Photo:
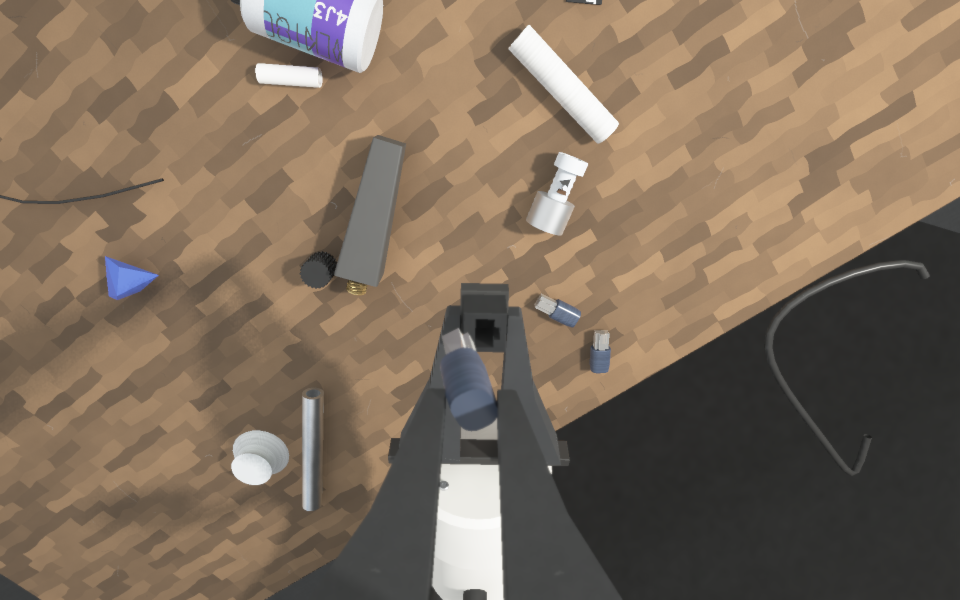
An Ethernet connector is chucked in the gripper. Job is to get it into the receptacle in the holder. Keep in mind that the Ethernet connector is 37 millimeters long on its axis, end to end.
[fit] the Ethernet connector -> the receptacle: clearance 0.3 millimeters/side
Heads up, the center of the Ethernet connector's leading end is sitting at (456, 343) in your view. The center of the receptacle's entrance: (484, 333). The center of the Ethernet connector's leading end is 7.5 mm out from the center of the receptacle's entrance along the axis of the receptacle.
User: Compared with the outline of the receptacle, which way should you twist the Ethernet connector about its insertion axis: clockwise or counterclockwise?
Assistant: Twist it clockwise.

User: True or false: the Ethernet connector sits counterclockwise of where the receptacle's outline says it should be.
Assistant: True.

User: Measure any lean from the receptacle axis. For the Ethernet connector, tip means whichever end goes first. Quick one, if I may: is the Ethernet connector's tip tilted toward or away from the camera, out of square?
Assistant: Toward

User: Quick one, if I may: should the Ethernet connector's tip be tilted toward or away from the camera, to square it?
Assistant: Away

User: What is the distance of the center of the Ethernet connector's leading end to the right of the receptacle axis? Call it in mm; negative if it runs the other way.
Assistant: -10

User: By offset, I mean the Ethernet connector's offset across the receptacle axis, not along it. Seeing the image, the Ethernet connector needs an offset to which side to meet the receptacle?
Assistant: The right

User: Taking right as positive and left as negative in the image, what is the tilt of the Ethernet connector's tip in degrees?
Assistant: -10.5°

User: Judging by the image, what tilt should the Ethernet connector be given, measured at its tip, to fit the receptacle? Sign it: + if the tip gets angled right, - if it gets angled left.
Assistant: 10.5°
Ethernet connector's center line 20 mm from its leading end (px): (465, 376)
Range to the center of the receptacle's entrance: 19.0 cm
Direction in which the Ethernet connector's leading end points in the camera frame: [-0.18, -0.47, 0.86]
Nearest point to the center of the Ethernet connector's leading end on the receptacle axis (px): (484, 343)
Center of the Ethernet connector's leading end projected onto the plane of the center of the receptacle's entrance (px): (457, 333)
